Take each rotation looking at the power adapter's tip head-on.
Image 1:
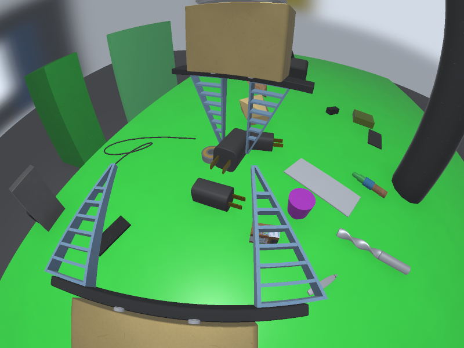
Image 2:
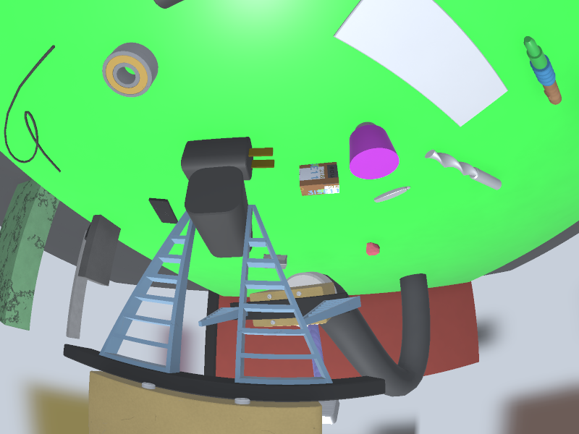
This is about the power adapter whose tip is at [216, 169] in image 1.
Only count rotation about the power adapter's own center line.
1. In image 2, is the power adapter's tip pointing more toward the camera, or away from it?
Away
